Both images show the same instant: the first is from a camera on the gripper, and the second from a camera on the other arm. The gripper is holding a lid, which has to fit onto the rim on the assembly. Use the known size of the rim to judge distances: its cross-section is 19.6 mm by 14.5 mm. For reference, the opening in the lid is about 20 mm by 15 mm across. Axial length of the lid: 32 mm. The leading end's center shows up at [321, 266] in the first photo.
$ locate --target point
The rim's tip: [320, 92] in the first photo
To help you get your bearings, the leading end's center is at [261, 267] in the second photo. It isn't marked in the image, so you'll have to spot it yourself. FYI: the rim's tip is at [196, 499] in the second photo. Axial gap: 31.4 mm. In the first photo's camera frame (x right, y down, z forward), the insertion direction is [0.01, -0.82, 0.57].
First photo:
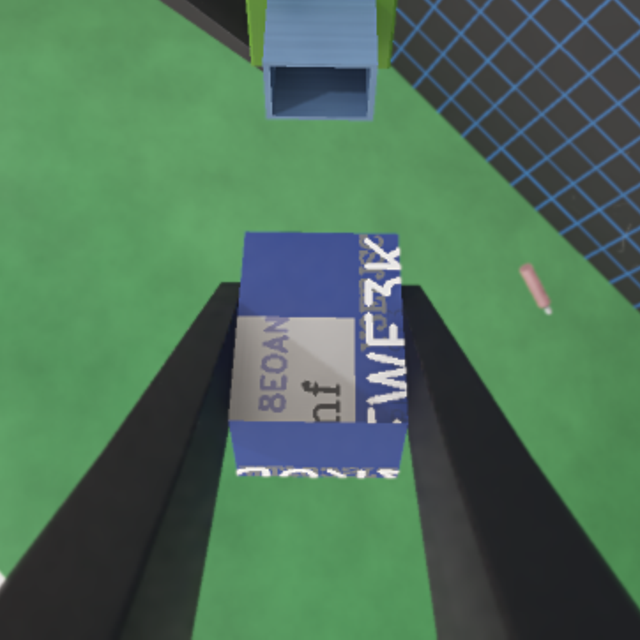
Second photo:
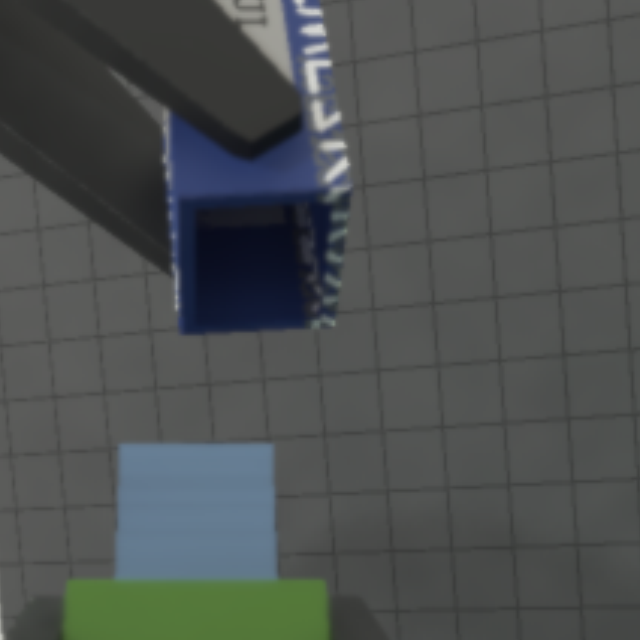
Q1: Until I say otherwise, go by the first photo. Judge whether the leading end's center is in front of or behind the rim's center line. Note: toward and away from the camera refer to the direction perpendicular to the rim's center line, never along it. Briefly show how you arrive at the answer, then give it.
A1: The first photo: leading end at [321, 266], rim at [320, 92]
The second photo: leading end at [261, 267], rim at [196, 499]
Let g be the gap along the axis, d the offset away from the first photo's camera, and s the offset to the right in the first photo
s ≈ 0.7 mm
In the first photo it looks 28.1 mm out along the axis: 0.74 g + 0.68 d = 28.1
In the second photo it looks 7.3 mm across the axis (right is positive): 1.0 d = 7.3
Solving: g = 31.3 mm, d = 7.3 mm
Final answer: behind
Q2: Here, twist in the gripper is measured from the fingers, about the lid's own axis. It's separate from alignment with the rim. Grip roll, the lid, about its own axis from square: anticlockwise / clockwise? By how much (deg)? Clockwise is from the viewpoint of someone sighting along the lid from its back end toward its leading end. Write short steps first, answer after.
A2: Across its leading end, its midline runs from [248, 265] to [393, 267]
Square in the fingers, that would run from [248, 265] to [393, 267]
So it's rolled about 0°
Final answer: 0°
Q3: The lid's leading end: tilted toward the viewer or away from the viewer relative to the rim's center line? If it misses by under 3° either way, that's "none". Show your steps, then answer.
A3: Leading end at [321, 266]
30 mm back along its center line: [318, 439]
If it were straight, that would be at [318, 445]
The difference has a component of 5.3 px toward the viewer
At about 2.45 px/mm, that's 5.3 / 2.45 = 2.2 mm
Its back end leans asin(2.2 / 30) = 4° that way, so its leading end points away from the viewer
Final answer: away
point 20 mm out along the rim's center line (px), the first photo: [318, 183]
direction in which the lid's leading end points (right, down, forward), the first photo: [0.01, -0.78, 0.62]
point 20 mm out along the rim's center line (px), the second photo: [196, 342]
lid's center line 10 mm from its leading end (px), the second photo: [252, 202]
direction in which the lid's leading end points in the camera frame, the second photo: [0.07, 0.84, -0.54]
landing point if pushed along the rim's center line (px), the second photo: [268, 502]
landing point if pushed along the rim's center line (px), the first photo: [323, 120]
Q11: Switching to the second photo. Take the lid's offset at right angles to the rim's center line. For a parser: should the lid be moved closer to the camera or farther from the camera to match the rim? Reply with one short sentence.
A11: It should be moved closer to the camera.
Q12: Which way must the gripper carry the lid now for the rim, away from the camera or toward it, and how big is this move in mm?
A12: Toward the camera, 0.9 mm.
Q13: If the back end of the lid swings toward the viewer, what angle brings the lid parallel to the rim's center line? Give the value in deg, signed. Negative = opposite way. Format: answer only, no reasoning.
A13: 0
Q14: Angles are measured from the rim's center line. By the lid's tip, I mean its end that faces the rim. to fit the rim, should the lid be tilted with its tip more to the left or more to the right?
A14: left
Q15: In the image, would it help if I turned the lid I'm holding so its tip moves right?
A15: No
